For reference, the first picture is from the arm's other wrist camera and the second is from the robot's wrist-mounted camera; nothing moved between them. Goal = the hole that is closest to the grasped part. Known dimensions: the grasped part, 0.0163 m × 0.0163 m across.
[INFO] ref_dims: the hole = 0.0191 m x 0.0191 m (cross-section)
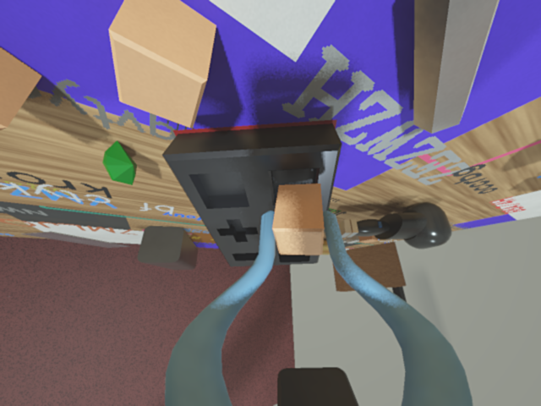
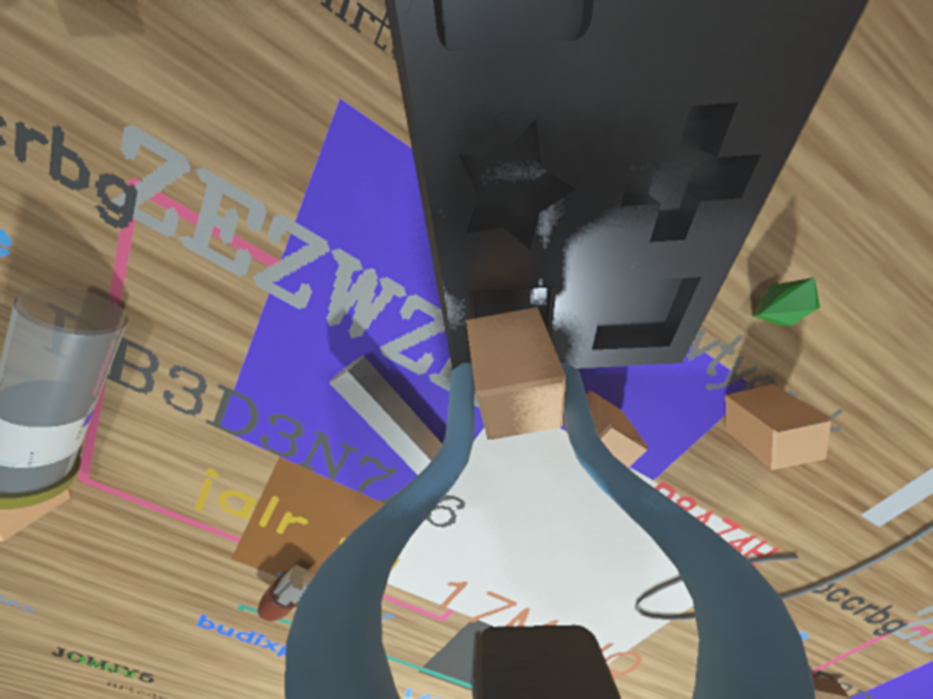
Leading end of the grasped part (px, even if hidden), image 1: [300, 197]
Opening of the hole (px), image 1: [293, 188]
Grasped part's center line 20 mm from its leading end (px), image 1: [299, 237]
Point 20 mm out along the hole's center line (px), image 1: [297, 224]
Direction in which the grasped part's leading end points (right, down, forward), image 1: [0.10, -0.73, 0.67]
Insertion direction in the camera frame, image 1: [-0.01, -0.74, 0.67]
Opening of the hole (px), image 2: [512, 323]
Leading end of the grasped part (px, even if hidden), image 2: [504, 338]
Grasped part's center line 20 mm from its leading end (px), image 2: [520, 402]
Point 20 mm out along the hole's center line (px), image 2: [519, 380]
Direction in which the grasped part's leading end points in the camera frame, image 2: [-0.11, -0.68, 0.72]
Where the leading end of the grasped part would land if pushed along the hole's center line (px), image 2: [503, 323]
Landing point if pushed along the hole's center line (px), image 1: [299, 188]
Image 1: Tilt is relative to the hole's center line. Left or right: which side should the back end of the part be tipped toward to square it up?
Right
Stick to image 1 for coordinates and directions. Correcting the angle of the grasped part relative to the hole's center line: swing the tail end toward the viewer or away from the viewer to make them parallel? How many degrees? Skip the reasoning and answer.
Away, 1 deg
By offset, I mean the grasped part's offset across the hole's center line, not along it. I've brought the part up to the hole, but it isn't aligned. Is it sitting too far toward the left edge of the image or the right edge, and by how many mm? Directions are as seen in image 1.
The right edge, 2.4 mm
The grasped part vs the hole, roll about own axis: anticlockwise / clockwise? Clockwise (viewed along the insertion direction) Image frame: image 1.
Anticlockwise
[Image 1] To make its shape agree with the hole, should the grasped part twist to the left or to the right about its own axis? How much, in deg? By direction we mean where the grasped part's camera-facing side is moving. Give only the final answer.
Right, 4 deg
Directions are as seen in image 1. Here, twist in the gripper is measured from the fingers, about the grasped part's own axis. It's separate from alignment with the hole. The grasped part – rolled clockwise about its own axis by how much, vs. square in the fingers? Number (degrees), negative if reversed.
-8
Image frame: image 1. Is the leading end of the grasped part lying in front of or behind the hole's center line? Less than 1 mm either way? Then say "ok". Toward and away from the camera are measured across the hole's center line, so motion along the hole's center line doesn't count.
ok
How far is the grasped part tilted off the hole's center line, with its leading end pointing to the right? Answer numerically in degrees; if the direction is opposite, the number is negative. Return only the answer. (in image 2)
-6
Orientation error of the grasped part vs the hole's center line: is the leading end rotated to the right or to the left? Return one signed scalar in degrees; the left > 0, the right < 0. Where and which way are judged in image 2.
6
